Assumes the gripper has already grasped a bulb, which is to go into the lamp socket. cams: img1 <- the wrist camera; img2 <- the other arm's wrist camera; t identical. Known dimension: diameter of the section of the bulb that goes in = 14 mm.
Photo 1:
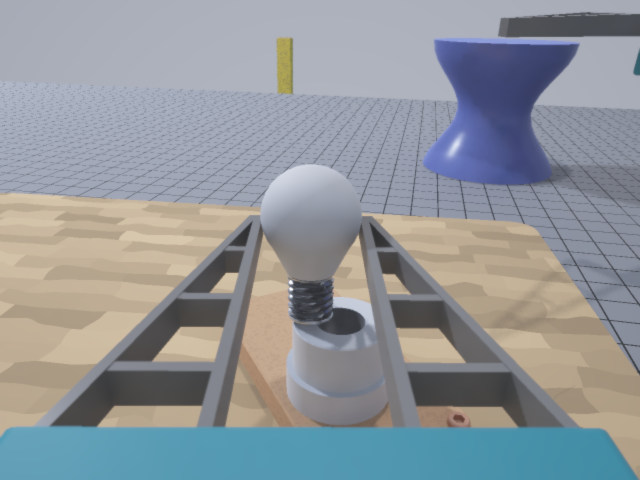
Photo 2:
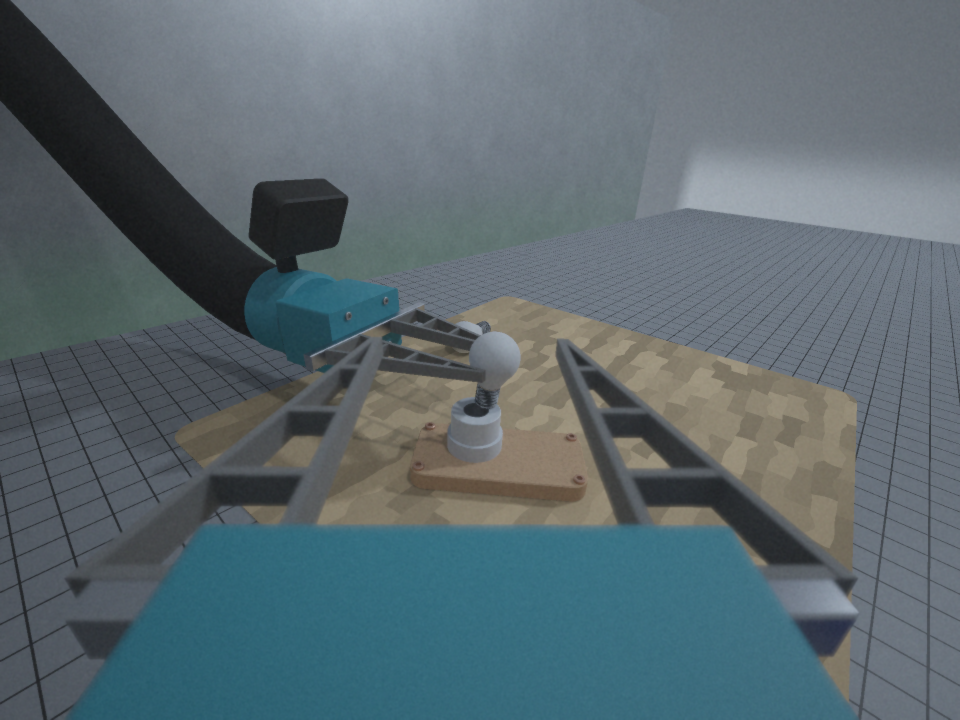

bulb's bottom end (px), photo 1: (310, 315)
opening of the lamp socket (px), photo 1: (340, 320)
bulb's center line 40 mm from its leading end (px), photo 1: (311, 184)
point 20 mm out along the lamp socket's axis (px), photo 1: (342, 261)
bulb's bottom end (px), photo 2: (485, 402)
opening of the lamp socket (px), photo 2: (476, 409)
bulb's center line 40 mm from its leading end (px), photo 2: (497, 343)
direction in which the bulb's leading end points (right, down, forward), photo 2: [-0.15, 0.85, 0.51]
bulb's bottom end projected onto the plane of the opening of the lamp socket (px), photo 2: (485, 403)
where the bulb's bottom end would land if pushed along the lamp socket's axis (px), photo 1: (310, 318)
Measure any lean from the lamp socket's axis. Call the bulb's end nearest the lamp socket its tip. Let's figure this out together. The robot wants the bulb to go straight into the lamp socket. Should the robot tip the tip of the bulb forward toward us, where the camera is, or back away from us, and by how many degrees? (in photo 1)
Back away from us, 7 degrees.
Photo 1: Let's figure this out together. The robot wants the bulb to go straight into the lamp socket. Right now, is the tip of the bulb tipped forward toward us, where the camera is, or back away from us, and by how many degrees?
Forward toward us, 7 degrees.
